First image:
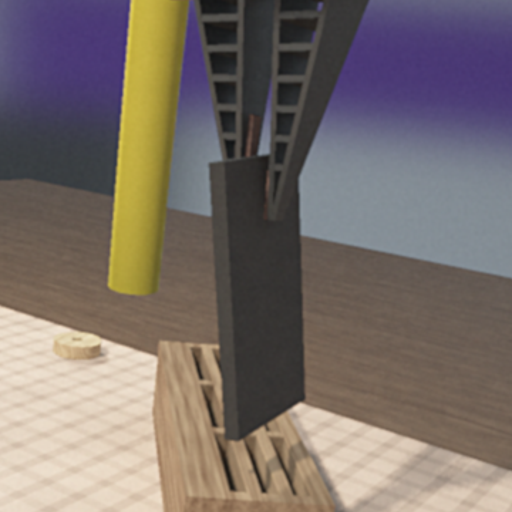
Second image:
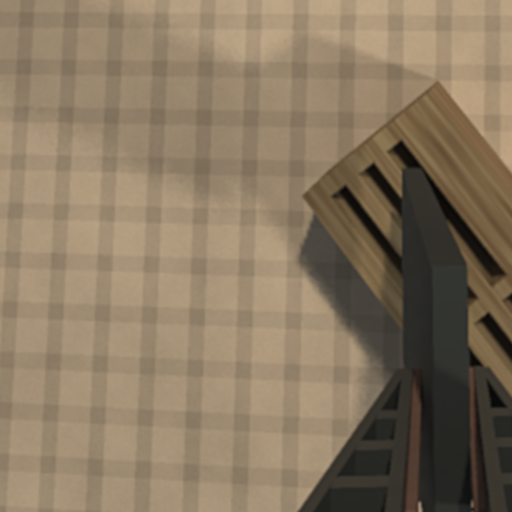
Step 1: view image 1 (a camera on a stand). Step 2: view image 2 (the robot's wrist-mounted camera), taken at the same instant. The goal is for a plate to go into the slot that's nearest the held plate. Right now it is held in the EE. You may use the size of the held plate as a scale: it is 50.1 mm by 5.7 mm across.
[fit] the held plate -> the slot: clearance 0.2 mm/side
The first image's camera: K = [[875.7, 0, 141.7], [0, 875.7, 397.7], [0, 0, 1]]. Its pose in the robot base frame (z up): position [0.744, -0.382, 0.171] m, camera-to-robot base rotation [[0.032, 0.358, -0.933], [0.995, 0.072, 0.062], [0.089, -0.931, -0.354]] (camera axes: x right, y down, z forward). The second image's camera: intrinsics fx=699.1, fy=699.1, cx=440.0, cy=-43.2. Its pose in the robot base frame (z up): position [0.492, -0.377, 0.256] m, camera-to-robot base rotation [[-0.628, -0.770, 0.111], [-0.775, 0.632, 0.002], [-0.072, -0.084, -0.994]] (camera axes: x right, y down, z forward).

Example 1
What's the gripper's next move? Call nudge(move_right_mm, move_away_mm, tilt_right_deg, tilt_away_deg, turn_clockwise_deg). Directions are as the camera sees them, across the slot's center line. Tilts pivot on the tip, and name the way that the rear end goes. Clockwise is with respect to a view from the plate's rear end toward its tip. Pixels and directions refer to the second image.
nudge(-0.9, -1.6, -9, 6, -38)
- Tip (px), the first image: [267, 418]
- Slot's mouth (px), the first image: [259, 461]
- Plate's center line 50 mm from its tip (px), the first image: [261, 281]
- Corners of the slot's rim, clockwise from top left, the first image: [241, 433], [256, 435], [279, 494], [262, 493]
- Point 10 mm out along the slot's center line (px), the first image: [263, 436]
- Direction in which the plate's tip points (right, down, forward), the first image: [0.08, 0.95, 0.29]
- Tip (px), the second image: [412, 261]
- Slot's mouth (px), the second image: [417, 235]
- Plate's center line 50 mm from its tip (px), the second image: [427, 332]
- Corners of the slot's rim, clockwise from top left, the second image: [358, 174], [373, 162], [477, 298], [462, 311]
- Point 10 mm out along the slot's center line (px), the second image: [413, 246]
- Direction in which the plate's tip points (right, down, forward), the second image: [-0.10, 0.13, 0.99]
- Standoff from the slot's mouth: 16.4 mm
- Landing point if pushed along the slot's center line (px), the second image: [418, 242]
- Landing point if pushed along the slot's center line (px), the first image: [260, 460]
